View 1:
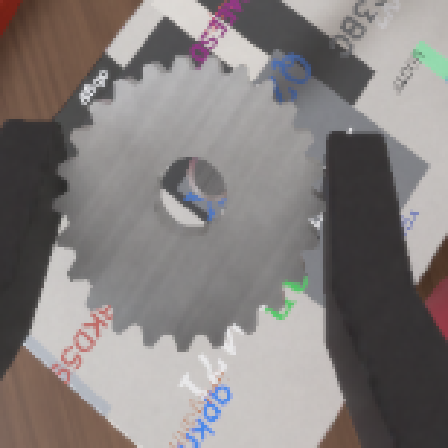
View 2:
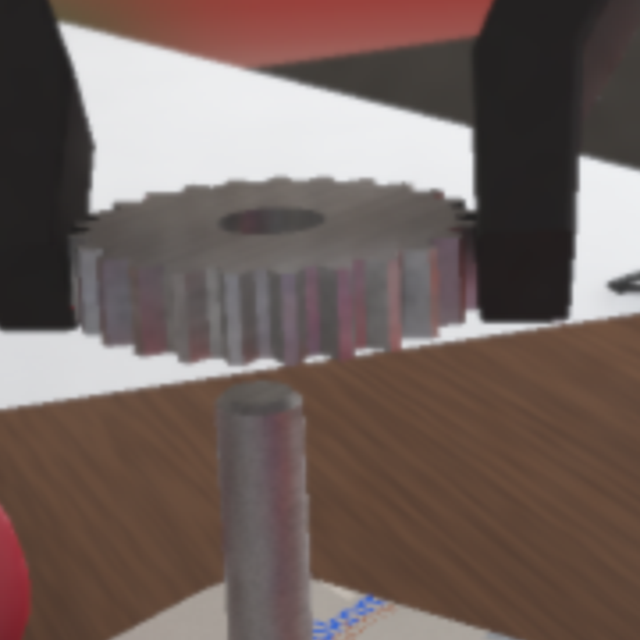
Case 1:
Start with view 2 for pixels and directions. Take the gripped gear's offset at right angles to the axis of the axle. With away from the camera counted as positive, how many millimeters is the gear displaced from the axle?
0.8 mm
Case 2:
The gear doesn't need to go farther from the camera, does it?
No, it doesn't.
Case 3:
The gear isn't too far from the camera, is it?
Yes, it is.
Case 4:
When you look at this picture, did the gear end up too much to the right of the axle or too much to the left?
right
